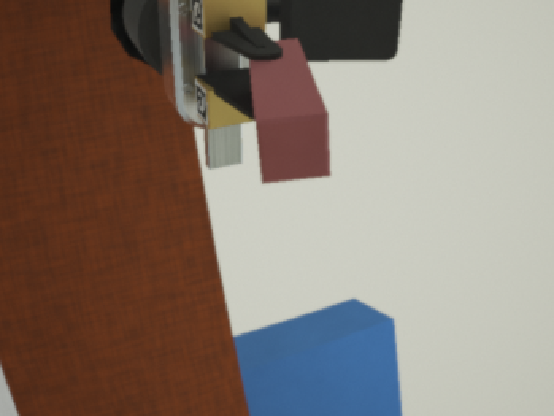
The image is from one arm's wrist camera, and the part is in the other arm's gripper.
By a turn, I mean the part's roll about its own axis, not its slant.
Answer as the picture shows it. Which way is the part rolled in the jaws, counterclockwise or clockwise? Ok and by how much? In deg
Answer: 5° counterclockwise
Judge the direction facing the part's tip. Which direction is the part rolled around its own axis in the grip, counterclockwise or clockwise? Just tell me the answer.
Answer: counterclockwise
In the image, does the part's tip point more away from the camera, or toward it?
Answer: toward
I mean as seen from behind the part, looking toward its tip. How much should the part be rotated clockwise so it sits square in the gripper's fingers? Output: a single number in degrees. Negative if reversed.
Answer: -5
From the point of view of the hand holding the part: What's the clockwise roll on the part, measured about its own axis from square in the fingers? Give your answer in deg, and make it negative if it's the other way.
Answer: +5
